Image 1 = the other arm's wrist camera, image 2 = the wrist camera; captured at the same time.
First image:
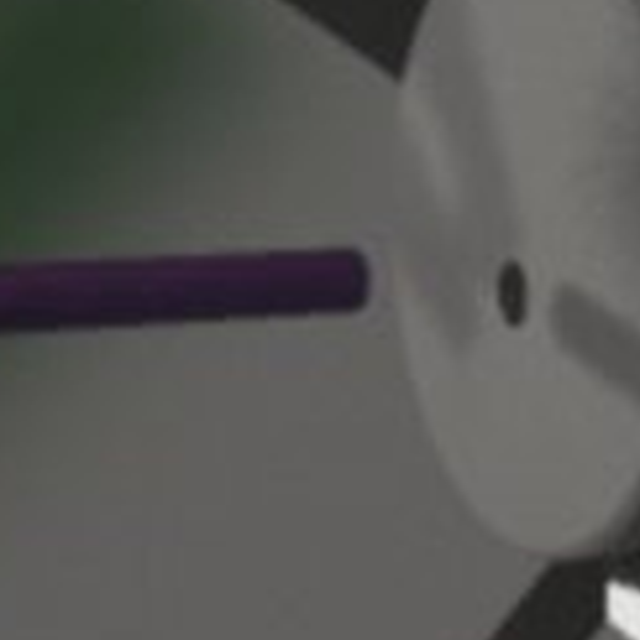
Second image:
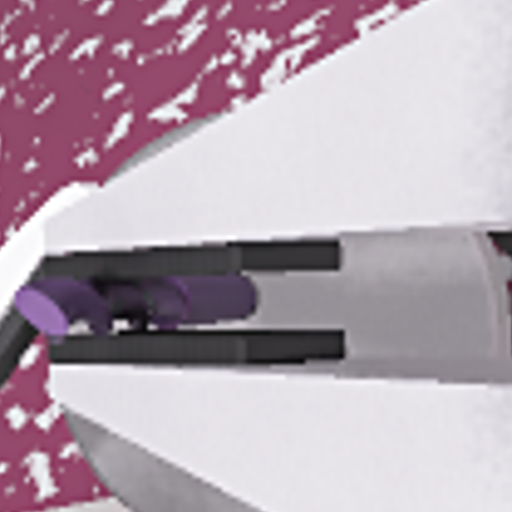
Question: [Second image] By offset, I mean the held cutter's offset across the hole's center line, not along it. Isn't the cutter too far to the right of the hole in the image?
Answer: Yes

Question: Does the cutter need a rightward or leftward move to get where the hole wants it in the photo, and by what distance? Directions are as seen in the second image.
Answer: Leftward, 2.3 mm

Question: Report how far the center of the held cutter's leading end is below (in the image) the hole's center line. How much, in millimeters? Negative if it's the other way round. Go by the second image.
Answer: -0.3

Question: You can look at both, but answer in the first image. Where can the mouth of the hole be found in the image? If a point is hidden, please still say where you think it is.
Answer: [513, 294]

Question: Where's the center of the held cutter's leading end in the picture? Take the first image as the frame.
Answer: [360, 279]

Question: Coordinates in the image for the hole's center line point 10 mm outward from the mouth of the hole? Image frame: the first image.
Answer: [393, 301]

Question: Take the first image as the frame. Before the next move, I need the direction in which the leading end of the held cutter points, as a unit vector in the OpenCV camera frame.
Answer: [0.87, 0.01, 0.50]

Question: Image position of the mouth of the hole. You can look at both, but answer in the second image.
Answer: [235, 297]

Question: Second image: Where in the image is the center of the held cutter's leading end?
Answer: [233, 297]

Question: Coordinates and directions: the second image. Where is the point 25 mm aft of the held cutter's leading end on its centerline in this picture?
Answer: [178, 301]

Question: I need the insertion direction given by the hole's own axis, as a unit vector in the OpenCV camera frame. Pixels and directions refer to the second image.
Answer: [0.26, 0.06, 0.96]

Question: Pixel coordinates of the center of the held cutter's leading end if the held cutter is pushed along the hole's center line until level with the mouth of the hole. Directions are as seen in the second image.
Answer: [256, 295]

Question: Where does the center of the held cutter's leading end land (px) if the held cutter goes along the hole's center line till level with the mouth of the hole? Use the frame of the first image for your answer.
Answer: [503, 271]

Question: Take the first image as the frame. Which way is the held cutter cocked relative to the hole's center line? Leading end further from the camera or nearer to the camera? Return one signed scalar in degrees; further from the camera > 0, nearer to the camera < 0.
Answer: 0
